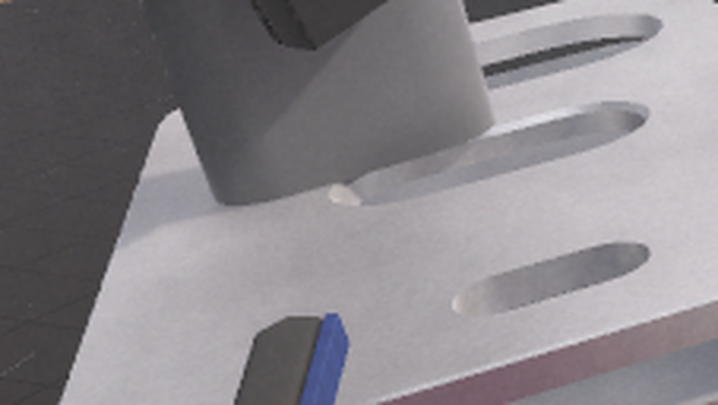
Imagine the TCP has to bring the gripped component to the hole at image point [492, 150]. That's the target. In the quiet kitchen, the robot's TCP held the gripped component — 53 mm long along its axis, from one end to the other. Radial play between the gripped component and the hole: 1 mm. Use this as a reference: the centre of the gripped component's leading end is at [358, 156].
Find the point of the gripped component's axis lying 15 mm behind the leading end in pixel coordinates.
[325, 55]
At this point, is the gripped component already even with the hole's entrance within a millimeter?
yes
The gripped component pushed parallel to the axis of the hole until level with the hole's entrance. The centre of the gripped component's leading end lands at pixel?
[358, 157]
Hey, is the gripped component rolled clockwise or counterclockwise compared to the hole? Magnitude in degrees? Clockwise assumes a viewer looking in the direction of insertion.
counterclockwise, 6°
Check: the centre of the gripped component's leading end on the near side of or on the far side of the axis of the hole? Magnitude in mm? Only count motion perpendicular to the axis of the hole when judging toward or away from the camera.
far side, 15.1 mm
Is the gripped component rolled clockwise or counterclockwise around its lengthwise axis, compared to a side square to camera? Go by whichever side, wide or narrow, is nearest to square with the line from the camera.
counterclockwise
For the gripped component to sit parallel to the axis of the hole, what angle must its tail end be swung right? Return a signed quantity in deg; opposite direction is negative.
0
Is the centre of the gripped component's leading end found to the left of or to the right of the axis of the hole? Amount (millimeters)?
left, 17.7 mm
